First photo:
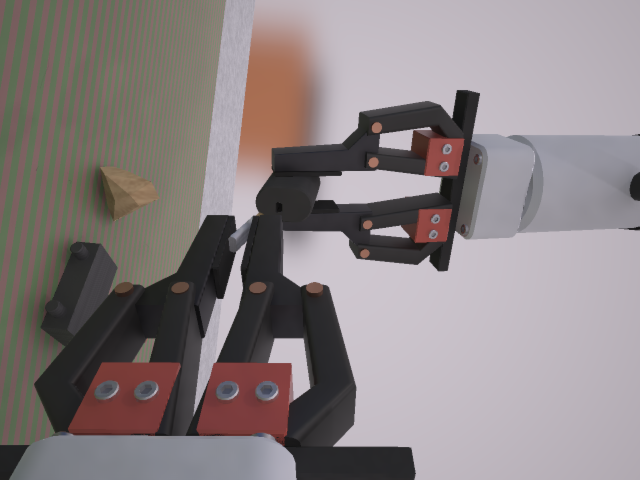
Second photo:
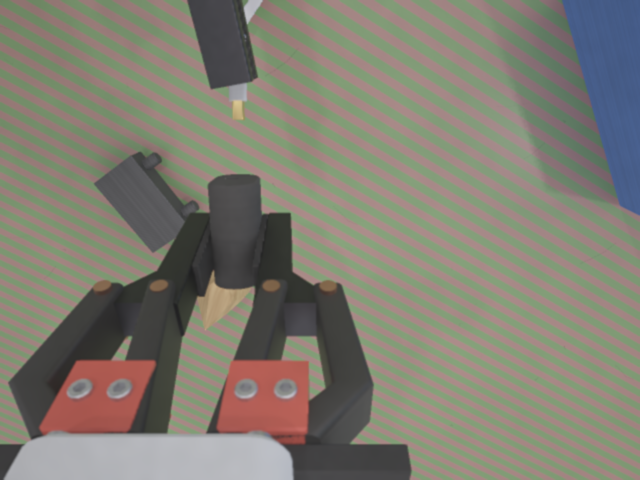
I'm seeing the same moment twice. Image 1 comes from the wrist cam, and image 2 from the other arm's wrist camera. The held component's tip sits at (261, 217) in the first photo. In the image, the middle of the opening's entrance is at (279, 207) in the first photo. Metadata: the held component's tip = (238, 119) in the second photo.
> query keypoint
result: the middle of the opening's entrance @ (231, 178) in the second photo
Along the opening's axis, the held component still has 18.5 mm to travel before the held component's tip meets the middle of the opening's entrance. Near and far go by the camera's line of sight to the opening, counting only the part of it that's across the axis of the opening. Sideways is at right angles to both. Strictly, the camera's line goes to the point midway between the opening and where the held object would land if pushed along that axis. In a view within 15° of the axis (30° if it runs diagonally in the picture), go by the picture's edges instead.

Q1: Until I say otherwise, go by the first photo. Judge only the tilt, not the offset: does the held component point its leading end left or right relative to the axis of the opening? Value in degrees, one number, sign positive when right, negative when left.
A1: 8
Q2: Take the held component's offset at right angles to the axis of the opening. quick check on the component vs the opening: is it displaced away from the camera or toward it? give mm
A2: toward the camera, 0.8 mm
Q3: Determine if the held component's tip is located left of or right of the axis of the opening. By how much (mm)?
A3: left, 4.1 mm
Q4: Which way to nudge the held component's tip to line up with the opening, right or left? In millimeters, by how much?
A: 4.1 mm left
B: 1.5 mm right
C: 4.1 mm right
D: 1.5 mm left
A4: C
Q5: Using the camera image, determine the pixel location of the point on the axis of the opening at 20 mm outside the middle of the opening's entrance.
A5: (269, 225)
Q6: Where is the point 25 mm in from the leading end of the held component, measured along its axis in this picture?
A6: (233, 243)
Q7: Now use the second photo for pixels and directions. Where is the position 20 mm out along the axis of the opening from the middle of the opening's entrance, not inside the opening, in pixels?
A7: (228, 115)
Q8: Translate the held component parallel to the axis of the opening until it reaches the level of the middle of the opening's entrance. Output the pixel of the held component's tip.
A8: (241, 176)
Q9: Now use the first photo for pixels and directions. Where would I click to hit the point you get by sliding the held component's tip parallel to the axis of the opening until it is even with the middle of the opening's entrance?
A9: (271, 201)
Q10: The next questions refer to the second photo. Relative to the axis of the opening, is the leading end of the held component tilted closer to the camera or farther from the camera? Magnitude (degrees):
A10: closer, 9°
